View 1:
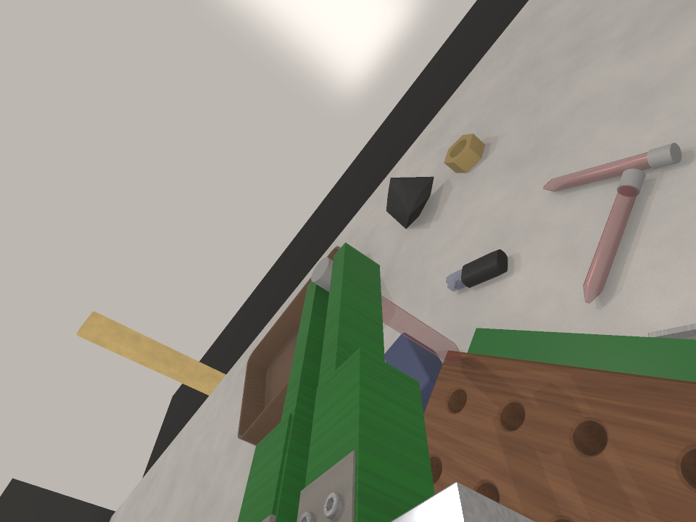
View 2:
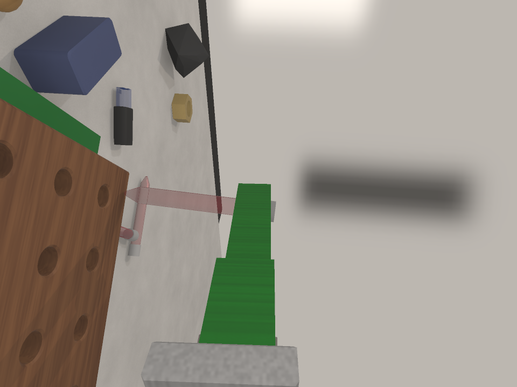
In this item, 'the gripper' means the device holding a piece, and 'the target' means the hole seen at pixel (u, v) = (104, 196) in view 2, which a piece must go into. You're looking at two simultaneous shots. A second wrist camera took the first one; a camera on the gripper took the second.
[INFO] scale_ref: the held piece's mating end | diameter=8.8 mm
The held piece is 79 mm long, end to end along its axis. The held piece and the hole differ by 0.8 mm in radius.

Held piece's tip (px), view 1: [460, 359]
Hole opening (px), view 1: [456, 400]
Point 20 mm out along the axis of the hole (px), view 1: [421, 380]
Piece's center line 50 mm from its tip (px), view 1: [377, 305]
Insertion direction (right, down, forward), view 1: [0.78, 0.52, 0.34]
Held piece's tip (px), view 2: [125, 193]
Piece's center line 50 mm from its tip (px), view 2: [219, 204]
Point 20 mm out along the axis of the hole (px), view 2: [147, 199]
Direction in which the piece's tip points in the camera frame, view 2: [-0.99, -0.12, 0.07]
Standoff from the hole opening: 0.8 mm
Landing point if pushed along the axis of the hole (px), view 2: [123, 193]
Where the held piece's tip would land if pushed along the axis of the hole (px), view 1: [462, 359]

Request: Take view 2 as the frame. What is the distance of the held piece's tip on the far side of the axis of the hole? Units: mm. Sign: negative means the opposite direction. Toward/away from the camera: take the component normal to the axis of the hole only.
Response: 18.2

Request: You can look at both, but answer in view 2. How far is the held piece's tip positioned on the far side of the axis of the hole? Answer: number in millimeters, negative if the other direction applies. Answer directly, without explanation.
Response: 18.2

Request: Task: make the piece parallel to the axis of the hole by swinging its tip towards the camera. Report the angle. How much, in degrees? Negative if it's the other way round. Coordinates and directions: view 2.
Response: 1.2

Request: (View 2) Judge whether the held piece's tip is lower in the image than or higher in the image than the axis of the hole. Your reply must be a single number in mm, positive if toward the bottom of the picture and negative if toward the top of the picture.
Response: -2.3

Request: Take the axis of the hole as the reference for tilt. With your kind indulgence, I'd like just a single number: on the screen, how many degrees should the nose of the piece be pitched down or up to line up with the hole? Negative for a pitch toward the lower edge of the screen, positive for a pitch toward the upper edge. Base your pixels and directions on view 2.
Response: -2.9°
